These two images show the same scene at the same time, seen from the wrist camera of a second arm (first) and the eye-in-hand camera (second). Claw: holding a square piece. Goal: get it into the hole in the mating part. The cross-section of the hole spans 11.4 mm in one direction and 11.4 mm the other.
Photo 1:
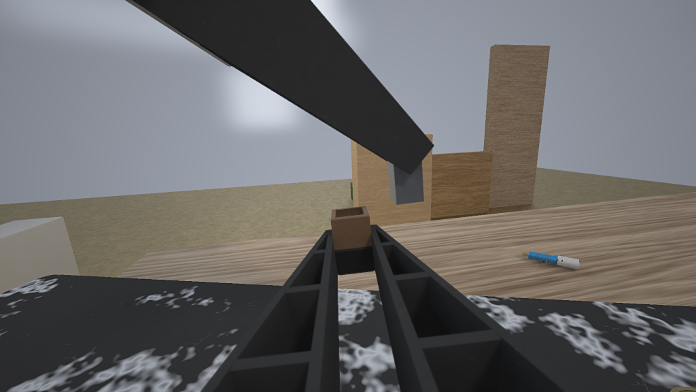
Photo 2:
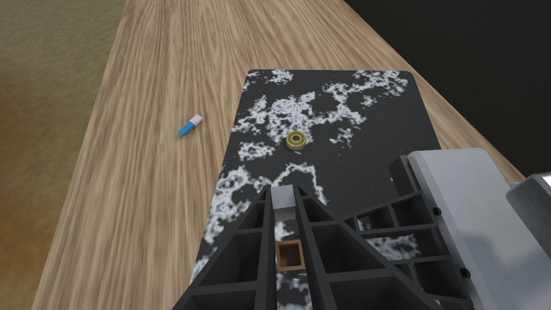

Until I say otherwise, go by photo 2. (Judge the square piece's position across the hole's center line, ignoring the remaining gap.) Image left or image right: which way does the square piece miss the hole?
Image left
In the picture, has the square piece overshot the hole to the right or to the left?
It has overshot to the left.
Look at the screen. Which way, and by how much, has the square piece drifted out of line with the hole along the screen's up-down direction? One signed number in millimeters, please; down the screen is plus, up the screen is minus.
-23.7 mm
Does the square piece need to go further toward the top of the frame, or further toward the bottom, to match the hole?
Further toward the bottom
